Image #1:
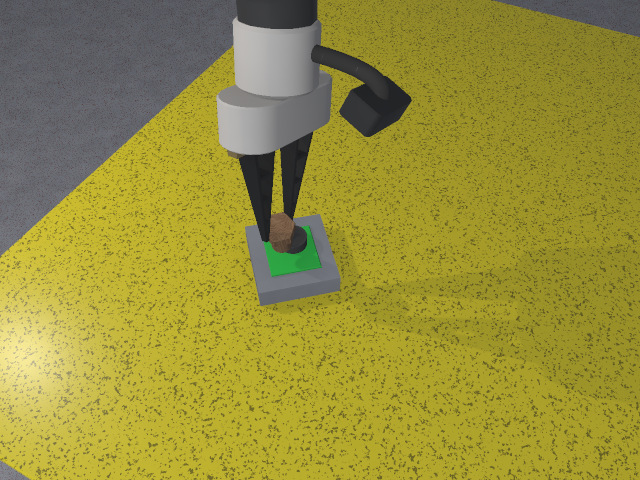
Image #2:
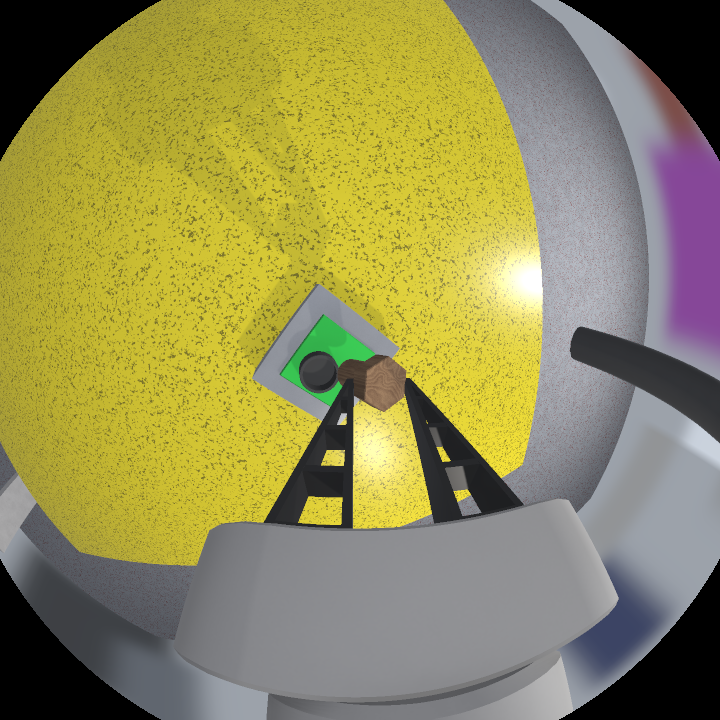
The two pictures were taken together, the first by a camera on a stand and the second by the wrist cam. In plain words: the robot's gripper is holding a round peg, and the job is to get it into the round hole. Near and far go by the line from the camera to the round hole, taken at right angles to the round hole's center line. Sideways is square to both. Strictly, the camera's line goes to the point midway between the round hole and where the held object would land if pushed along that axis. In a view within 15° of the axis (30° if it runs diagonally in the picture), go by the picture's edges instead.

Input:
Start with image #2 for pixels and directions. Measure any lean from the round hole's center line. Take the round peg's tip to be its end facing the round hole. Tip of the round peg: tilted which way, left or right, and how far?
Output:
17.2° to the left

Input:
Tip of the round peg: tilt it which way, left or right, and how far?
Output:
17.2° to the right

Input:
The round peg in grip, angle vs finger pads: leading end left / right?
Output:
Left

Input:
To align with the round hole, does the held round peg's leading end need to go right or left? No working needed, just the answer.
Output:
Left

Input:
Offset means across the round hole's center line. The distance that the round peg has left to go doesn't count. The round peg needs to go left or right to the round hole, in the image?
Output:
Left

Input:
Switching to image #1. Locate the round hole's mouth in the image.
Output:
[292, 235]

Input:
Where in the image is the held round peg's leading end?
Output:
[281, 243]

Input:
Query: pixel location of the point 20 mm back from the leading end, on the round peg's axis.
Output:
[280, 236]

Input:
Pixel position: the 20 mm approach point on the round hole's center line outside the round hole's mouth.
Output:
[292, 224]

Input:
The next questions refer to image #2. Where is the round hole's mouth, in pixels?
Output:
[319, 374]

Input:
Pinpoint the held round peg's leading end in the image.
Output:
[350, 373]

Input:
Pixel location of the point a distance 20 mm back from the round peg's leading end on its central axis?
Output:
[364, 378]

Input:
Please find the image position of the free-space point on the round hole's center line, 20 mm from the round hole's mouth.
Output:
[323, 384]

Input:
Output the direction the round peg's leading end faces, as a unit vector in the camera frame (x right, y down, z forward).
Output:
[-0.49, -0.10, 0.87]

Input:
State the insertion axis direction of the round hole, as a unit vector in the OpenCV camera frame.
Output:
[-0.26, -0.28, 0.92]

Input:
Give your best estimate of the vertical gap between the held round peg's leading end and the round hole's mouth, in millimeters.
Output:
10.8

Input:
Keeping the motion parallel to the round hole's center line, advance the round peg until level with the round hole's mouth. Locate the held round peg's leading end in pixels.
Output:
[347, 369]

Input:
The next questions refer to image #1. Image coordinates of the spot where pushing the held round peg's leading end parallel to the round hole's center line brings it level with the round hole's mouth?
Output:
[282, 249]

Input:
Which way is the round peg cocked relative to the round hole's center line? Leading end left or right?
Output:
Right
